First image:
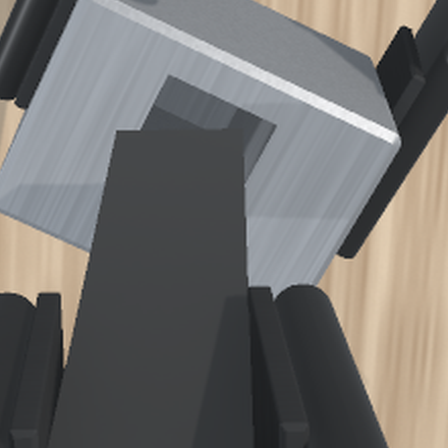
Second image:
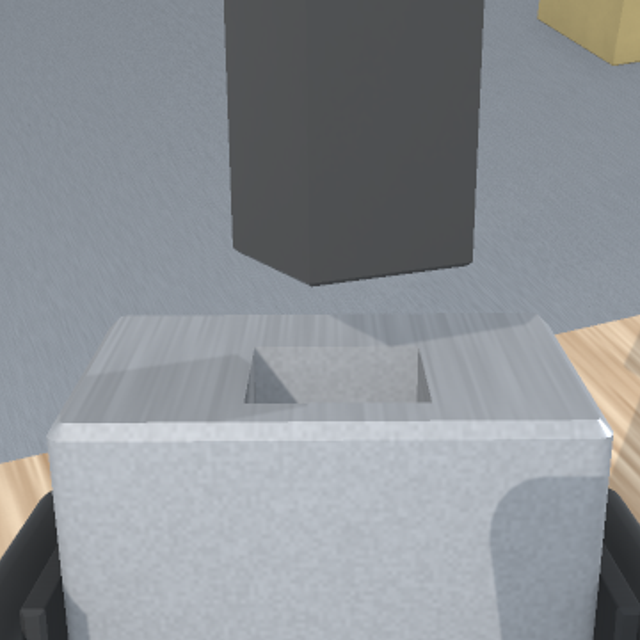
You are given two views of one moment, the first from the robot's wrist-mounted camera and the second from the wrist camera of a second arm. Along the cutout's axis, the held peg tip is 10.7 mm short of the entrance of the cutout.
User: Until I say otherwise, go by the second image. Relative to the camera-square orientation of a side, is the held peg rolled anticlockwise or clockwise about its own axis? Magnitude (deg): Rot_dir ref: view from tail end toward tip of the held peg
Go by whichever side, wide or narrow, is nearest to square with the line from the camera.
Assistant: Anticlockwise, 28°

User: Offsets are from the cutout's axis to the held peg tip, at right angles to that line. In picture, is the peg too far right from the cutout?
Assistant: Yes

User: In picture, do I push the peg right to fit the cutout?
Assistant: No

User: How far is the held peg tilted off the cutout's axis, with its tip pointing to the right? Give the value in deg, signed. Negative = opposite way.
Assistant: 0

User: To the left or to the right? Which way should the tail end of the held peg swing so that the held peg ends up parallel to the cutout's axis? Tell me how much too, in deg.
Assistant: 0°

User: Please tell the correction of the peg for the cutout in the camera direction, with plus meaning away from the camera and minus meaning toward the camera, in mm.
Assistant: -2.0 mm

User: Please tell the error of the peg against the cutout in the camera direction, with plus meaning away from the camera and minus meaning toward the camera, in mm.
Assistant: +2.0 mm

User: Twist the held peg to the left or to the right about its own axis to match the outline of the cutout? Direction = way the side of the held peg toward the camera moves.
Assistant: Left

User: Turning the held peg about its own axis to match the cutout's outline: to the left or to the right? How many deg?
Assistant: Left, 27°
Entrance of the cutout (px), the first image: [196, 151]
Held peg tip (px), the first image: [180, 187]
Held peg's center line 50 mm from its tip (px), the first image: [166, 370]
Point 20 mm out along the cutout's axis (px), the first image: [193, 204]
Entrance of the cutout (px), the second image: [336, 372]
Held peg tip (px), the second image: [348, 258]
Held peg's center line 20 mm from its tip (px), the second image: [349, 34]
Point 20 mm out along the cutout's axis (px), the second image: [336, 162]
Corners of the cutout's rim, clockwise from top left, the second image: [254, 347], [418, 345], [431, 402], [243, 403]
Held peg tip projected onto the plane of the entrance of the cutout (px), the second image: [348, 366]
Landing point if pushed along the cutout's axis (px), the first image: [182, 159]
